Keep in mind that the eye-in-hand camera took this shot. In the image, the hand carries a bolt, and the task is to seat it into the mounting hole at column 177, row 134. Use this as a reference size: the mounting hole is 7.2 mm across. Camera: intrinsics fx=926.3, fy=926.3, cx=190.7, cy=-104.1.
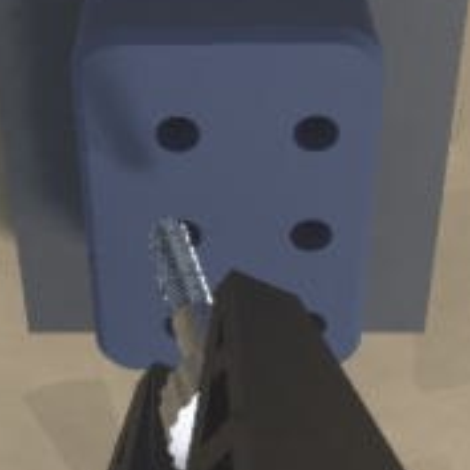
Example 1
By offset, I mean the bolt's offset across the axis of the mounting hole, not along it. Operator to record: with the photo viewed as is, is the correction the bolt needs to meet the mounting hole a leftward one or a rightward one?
Rightward
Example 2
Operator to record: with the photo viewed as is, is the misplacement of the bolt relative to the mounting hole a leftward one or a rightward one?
Leftward
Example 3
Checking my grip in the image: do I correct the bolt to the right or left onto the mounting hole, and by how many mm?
Right, 1.0 mm
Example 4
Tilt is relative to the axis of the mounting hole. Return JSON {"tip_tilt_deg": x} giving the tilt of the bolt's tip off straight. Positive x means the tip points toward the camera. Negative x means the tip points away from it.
{"tip_tilt_deg": -13}
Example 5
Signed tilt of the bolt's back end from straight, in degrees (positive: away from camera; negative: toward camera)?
-13°
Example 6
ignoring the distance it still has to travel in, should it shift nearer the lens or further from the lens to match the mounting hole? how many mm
nearer the lens, 11.8 mm
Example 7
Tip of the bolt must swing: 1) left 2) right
2
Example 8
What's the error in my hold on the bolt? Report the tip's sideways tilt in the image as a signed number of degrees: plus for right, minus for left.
-12°
